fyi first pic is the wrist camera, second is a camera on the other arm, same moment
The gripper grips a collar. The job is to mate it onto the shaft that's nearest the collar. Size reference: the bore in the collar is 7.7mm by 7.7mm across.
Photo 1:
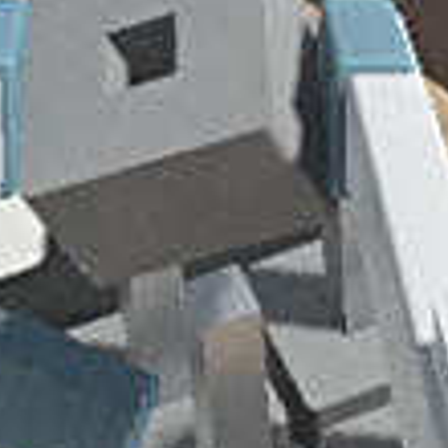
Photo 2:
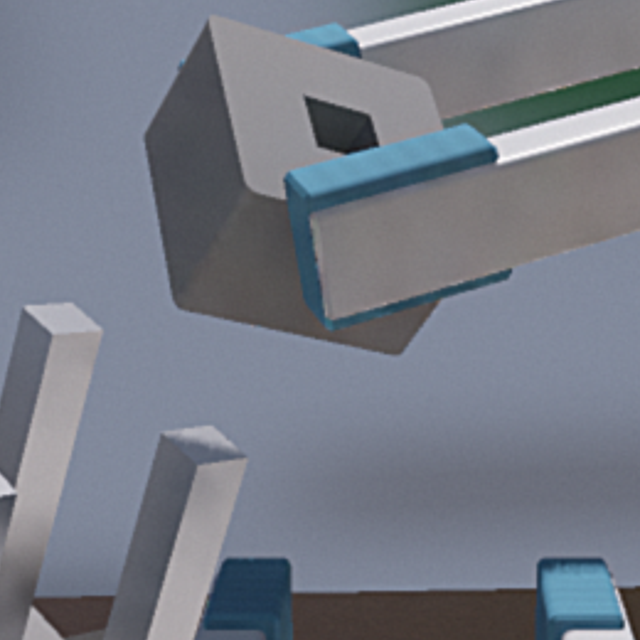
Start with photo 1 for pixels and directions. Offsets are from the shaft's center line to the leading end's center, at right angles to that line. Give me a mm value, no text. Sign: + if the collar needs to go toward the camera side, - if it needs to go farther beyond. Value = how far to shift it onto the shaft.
-1.0
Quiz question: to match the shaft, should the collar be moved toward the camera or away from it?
Away from it
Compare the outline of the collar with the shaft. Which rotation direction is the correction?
Counterclockwise
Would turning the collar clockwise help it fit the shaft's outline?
No.
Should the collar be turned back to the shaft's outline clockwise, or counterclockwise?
counterclockwise
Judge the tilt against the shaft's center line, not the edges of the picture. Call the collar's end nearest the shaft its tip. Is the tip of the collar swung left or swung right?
It's swung right.
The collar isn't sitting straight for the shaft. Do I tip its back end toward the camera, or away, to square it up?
Away
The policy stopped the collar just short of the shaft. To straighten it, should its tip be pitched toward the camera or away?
Its tip should be pitched toward the camera.
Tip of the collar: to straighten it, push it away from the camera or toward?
Toward
